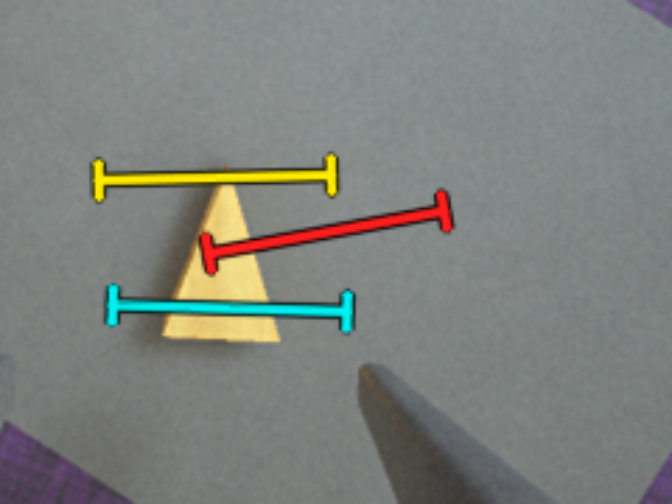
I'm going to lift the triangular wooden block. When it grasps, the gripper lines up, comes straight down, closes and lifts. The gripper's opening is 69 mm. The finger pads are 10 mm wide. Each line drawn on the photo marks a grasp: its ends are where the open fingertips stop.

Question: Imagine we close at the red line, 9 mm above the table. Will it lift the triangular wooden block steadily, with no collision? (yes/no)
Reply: no
